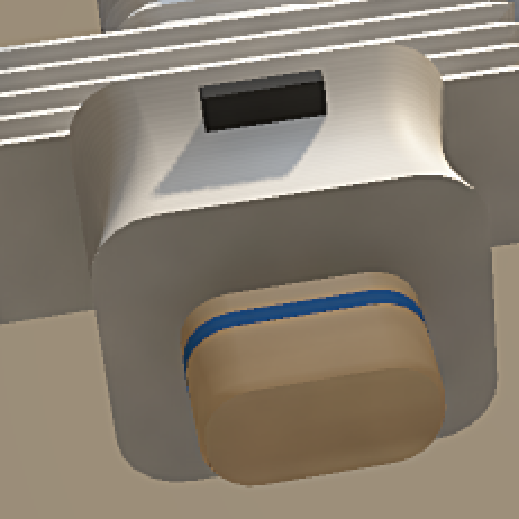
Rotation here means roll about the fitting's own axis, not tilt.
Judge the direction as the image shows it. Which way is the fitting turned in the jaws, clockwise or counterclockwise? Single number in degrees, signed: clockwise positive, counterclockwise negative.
-16
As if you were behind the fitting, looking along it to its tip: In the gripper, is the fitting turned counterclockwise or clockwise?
clockwise
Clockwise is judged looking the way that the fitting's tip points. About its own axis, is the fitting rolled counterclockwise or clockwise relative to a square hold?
clockwise
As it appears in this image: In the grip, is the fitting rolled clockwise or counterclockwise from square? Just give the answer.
counterclockwise
